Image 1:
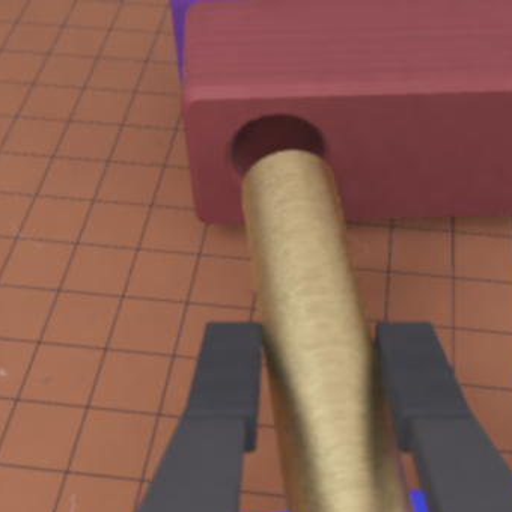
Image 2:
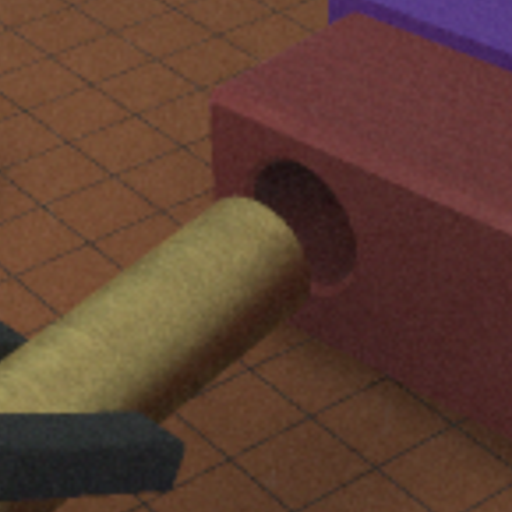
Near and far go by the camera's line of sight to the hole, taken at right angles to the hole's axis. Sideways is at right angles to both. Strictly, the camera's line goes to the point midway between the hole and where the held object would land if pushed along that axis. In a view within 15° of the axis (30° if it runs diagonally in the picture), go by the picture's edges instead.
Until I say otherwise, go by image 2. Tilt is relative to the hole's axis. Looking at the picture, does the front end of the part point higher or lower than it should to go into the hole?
higher
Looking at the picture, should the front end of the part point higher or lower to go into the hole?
lower
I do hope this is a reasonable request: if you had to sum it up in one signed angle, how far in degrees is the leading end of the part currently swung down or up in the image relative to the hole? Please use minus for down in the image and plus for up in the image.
+4.1°
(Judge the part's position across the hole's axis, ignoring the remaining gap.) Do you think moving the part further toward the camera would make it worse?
Yes
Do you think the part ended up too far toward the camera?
Yes
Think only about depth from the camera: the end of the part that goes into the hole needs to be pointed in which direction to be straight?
Toward the camera
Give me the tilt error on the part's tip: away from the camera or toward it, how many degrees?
Away from the camera, 2.8°
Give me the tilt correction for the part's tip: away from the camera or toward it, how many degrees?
Toward the camera, 2.8°
